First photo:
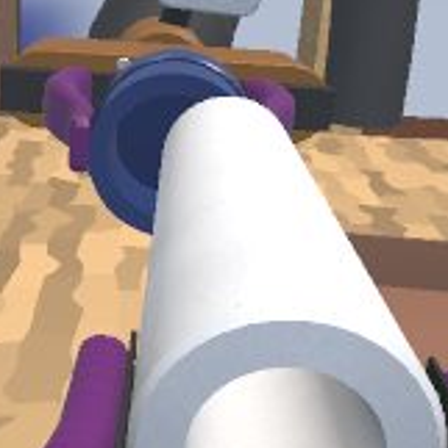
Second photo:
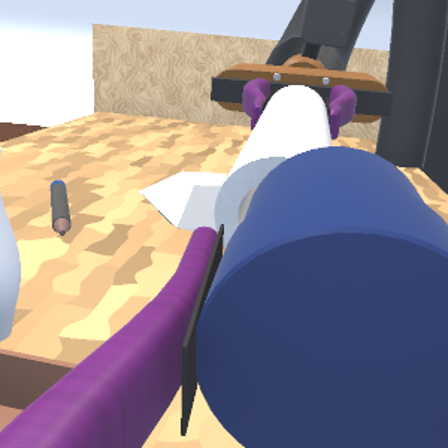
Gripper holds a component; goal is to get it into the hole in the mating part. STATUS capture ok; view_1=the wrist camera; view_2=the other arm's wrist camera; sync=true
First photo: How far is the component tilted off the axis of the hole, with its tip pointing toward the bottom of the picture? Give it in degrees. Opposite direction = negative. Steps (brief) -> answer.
Tip at (226, 160)
50 mm back along its center line: (237, 217)
If it were straight, that would be at (237, 217)
The difference has a component of 0.0 px toward the bottom of the picture
At about 4.85 px/mm, that's 0.0 / 4.85 = 0.0 mm
Its rear end leans asin(0.0 / 50) = 0° that way
=> 0
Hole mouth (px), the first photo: (171, 157)
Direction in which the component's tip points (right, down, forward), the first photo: [0.08, -0.32, 0.94]
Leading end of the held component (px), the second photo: (277, 218)
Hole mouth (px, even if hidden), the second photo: (333, 232)
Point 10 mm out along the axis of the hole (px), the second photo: (331, 216)
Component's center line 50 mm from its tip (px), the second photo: (288, 161)
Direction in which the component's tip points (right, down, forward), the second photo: [-0.12, 0.33, -0.94]
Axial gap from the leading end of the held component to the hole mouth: 2.1 mm
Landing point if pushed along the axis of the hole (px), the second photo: (277, 222)
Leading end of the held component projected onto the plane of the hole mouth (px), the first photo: (226, 158)
